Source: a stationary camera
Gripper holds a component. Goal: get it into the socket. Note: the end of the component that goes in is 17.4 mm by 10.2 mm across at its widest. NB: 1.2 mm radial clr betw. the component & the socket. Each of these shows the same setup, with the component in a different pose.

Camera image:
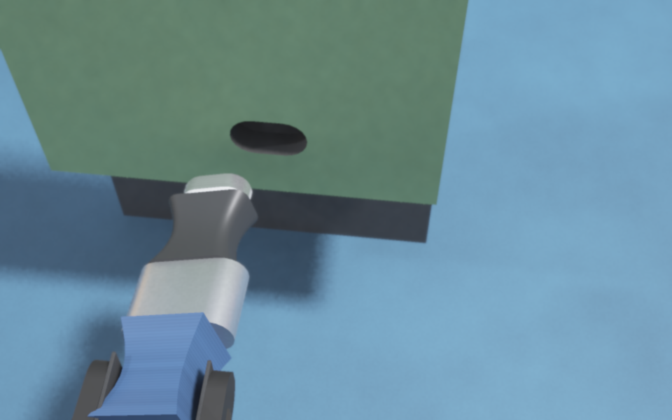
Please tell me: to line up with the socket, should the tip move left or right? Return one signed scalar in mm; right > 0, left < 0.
+9.4
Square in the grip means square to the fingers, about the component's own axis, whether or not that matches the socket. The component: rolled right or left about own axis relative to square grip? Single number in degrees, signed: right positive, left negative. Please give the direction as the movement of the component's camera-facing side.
-15

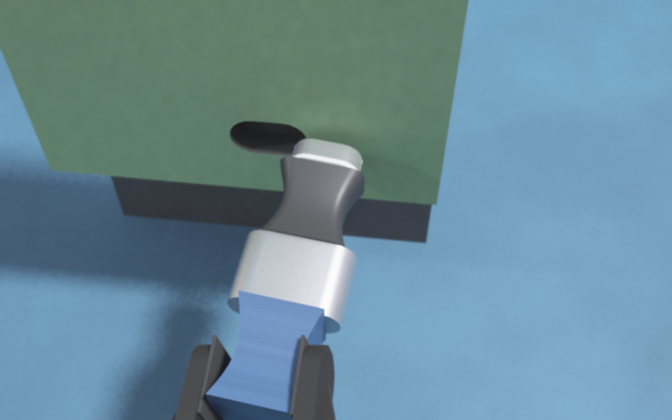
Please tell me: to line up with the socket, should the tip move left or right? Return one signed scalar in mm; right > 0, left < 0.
-15.7
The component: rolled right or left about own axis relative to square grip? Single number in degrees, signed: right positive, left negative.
+12

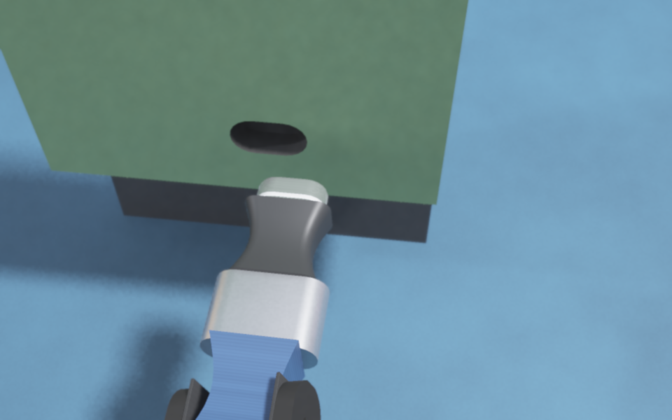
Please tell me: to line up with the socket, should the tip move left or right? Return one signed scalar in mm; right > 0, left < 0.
-8.7

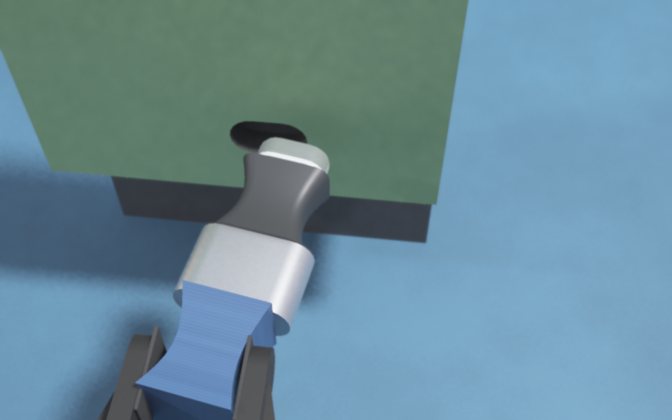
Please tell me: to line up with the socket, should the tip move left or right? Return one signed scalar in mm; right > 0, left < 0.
-7.4
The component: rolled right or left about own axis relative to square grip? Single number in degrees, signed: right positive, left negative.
0

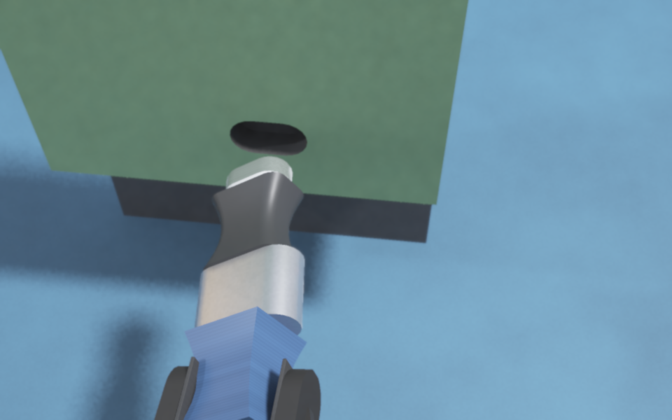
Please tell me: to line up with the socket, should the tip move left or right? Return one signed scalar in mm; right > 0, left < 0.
+0.4
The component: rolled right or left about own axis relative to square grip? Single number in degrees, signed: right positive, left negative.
-18

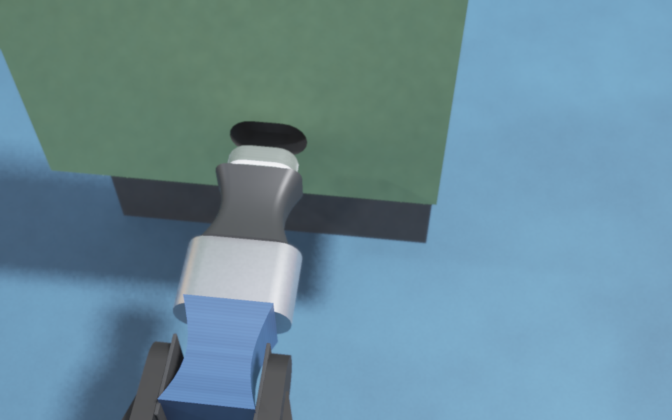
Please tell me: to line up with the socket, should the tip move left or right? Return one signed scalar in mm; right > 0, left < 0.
0.0
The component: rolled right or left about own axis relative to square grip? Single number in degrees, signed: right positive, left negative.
0

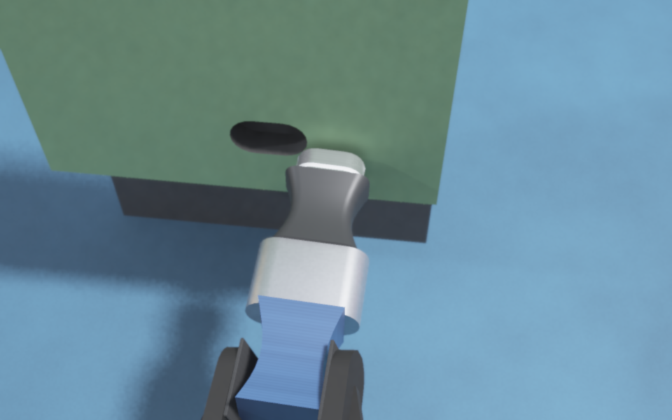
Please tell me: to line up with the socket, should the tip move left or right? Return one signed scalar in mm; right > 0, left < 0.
-16.8
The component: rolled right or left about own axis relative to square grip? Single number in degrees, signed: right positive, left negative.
+15

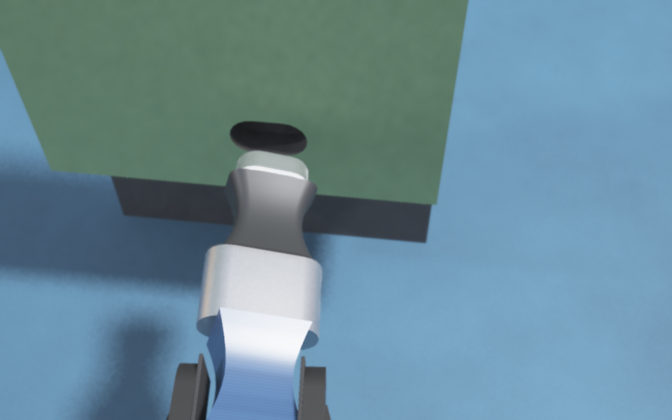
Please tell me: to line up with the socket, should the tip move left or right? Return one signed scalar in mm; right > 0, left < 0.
-2.4
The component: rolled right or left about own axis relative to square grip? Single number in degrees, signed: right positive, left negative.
+15
